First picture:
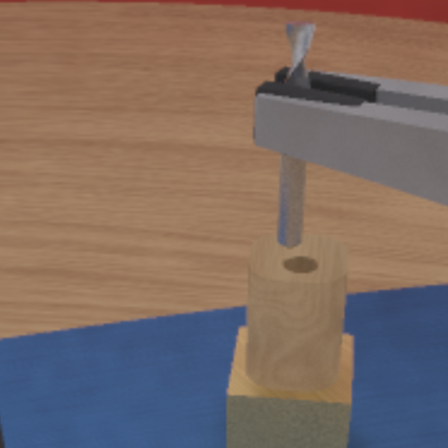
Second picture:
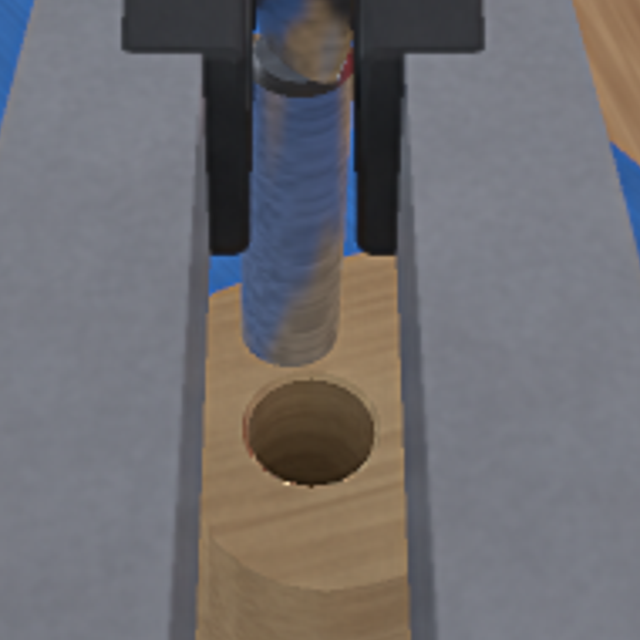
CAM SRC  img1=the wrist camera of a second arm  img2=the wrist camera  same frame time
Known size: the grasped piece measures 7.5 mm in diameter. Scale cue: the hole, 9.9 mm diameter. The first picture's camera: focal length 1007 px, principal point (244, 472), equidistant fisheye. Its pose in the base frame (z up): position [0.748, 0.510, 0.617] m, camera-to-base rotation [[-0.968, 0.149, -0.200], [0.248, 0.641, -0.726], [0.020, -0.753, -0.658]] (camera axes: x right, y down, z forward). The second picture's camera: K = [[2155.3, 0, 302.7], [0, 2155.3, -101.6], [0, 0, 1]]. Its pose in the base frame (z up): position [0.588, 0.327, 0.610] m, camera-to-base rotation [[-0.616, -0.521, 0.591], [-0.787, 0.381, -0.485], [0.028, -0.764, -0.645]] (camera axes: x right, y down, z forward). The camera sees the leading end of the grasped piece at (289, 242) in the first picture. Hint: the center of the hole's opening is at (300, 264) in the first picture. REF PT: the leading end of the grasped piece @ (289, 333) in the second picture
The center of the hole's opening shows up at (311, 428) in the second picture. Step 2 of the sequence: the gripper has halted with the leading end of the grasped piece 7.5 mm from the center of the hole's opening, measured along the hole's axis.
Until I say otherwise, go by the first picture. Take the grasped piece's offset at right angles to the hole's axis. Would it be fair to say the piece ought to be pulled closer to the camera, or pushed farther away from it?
pushed
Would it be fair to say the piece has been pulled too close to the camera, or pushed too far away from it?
pulled
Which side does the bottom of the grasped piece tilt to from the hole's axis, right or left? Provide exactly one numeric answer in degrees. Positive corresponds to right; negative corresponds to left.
0.0
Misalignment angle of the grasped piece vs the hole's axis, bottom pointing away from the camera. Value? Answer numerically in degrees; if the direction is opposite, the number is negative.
0.0
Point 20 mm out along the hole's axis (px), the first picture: (303, 204)
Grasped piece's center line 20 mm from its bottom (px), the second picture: (296, 152)
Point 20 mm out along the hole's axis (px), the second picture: (319, 258)
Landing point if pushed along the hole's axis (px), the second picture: (287, 394)
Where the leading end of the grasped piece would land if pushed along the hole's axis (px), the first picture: (288, 264)
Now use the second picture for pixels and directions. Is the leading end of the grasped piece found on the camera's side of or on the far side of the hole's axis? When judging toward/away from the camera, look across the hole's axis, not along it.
Far side
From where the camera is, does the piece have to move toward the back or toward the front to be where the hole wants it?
front
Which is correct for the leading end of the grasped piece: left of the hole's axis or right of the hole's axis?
Left
